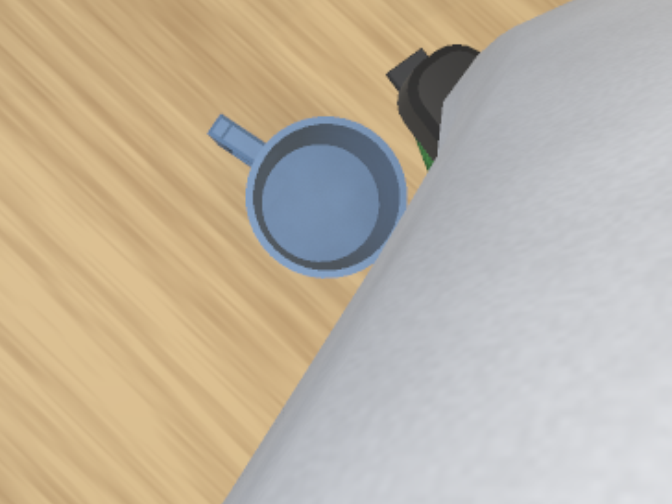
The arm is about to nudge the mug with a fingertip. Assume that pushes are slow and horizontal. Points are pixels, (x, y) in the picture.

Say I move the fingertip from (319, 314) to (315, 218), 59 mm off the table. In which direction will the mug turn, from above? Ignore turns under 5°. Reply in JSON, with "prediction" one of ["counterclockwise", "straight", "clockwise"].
{"prediction": "straight"}
